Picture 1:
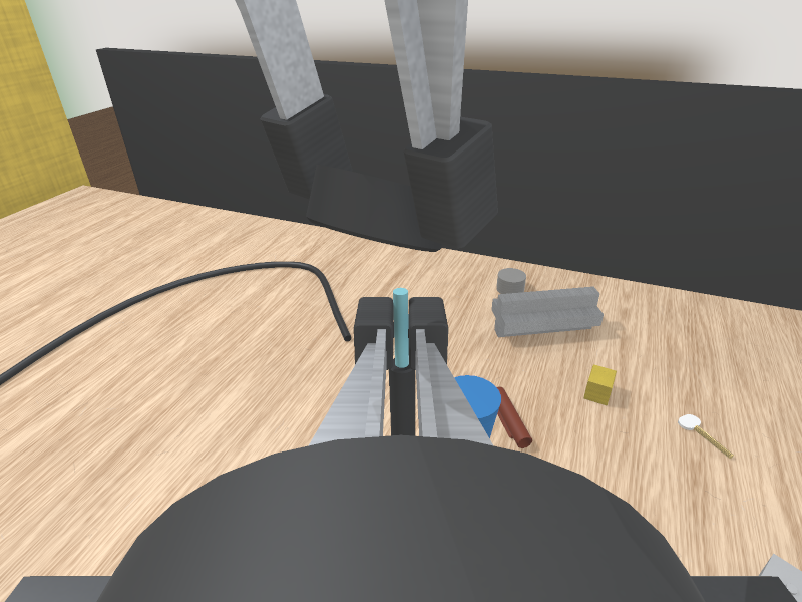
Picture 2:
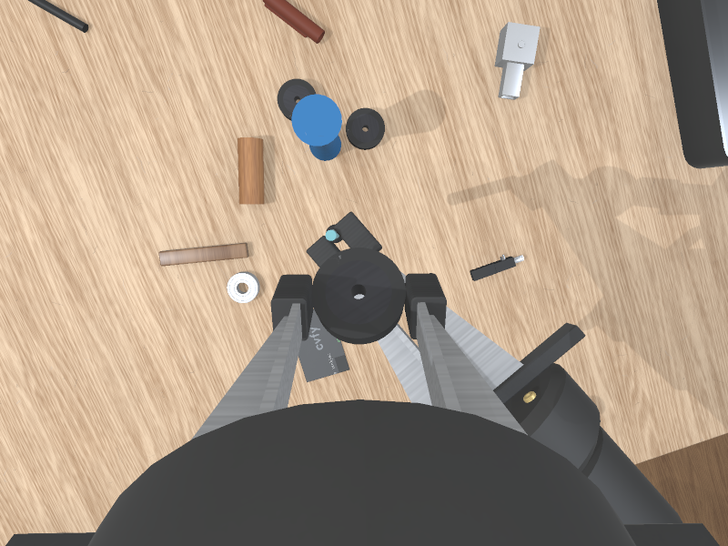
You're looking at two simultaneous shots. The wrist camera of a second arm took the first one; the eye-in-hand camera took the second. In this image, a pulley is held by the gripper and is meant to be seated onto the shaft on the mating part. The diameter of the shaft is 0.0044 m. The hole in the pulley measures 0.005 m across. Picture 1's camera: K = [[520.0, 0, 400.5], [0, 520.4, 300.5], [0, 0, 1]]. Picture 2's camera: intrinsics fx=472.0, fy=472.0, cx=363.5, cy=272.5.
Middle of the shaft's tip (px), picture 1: [400, 291]
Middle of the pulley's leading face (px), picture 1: [373, 235]
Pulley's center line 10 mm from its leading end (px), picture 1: [383, 190]
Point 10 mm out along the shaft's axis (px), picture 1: [399, 260]
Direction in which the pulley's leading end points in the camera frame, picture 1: [-0.24, 0.95, 0.18]
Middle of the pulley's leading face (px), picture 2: [359, 301]
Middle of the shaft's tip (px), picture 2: [330, 235]
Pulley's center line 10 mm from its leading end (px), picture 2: [358, 293]
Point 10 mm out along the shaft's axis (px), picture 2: [328, 236]
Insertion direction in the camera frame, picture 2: [0.00, -0.11, 0.99]
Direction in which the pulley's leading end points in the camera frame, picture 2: [0.03, 0.32, 0.95]
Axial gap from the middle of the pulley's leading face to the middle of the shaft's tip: 28.4 mm
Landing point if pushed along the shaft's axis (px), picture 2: [360, 289]
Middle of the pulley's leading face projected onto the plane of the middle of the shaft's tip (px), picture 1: [378, 339]

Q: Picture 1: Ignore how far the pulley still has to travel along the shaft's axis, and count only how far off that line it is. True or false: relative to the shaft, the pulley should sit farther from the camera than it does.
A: True

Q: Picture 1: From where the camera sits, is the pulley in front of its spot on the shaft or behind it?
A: in front

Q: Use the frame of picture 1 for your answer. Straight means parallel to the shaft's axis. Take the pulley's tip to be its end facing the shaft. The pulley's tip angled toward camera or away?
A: toward

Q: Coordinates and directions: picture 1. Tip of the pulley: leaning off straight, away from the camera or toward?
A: Toward

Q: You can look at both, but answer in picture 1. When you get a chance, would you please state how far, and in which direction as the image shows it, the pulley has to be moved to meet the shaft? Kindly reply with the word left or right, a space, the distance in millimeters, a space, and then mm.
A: right 6.3 mm

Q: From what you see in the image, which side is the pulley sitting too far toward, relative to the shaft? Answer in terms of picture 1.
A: The left

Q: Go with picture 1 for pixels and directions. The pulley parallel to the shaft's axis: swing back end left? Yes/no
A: Yes

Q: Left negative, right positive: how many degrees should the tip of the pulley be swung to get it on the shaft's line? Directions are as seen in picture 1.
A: 15.3°

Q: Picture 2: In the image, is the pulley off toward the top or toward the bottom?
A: Bottom
